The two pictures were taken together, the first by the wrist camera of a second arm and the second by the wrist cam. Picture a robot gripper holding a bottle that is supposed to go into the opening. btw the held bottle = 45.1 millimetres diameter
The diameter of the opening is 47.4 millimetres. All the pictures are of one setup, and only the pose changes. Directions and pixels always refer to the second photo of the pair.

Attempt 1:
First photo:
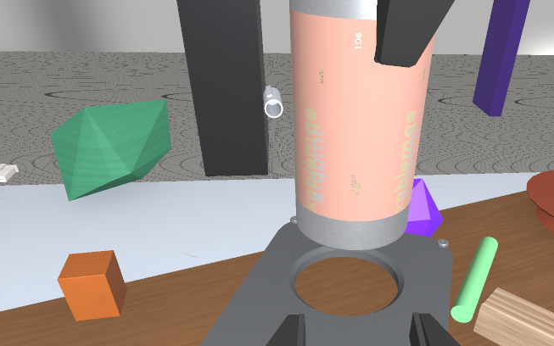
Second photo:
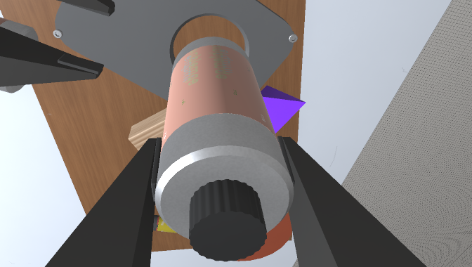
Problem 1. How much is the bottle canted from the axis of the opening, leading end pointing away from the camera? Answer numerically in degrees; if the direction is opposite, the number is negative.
0
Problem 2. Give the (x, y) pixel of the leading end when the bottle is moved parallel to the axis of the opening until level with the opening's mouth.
[209, 54]
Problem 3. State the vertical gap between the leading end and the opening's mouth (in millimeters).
28 mm

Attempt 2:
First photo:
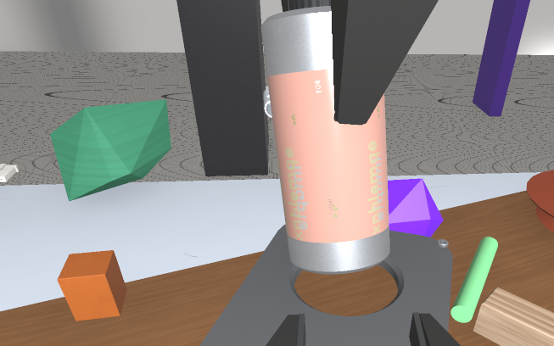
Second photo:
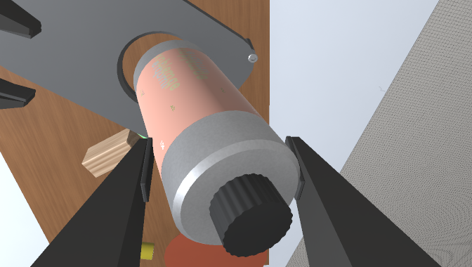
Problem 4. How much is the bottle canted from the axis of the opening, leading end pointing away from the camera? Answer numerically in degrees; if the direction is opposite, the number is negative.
4
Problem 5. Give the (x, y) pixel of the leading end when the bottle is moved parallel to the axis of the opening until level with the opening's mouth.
[173, 72]
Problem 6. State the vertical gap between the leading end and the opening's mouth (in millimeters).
6 mm
